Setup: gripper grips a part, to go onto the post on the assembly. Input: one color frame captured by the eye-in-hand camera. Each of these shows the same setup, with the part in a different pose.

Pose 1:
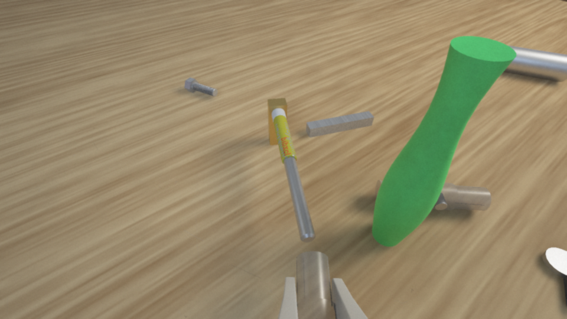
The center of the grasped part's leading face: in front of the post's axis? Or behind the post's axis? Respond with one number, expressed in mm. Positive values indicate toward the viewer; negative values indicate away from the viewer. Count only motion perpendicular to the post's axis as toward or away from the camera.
-2.5
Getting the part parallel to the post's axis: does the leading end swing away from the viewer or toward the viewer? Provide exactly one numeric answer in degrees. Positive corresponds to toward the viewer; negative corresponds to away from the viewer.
+2
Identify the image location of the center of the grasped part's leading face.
[312, 258]
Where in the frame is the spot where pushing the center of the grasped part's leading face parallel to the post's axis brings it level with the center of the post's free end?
[308, 242]

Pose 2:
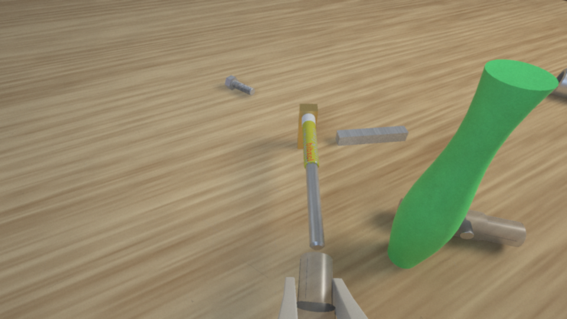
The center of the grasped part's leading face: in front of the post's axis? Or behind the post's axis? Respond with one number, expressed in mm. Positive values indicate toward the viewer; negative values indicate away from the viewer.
+1.4
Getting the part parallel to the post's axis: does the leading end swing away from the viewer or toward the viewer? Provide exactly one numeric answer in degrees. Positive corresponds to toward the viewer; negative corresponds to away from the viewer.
-4
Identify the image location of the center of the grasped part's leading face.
[316, 258]
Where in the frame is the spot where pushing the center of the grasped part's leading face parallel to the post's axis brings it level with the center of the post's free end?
[315, 246]

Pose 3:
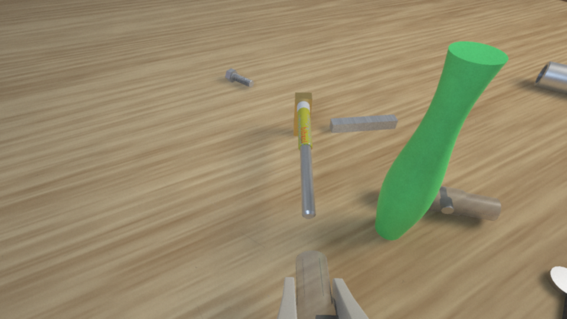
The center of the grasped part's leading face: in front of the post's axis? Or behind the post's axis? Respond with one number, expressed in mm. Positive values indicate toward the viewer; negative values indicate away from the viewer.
+0.1
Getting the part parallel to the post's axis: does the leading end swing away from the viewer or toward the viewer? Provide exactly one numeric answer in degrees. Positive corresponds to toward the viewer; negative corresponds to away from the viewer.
+9
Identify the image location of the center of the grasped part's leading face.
[311, 259]
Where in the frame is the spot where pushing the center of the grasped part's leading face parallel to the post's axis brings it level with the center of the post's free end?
[308, 216]

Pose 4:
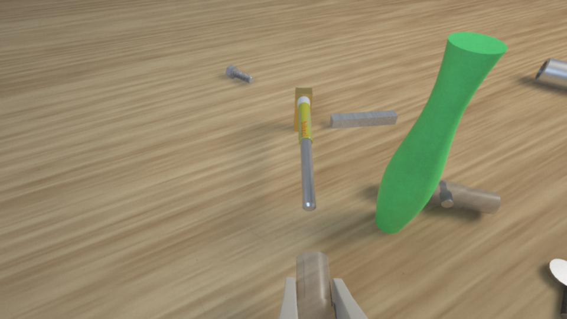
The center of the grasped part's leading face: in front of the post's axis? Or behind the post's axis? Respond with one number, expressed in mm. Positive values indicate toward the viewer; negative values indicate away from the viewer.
0.0
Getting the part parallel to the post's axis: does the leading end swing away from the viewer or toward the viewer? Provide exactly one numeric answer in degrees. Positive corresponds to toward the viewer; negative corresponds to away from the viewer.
0
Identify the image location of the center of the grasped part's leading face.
[312, 258]
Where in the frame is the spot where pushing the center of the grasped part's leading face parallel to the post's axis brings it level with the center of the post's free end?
[309, 208]

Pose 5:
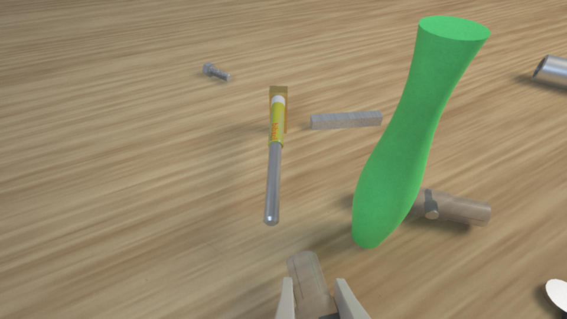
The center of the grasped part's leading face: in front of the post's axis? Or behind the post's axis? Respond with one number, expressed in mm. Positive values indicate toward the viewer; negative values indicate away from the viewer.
-11.7
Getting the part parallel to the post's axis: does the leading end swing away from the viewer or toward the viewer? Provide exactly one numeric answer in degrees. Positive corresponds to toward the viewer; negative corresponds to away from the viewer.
+2
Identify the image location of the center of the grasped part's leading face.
[301, 259]
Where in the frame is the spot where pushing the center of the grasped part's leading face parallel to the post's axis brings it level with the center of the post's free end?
[300, 236]
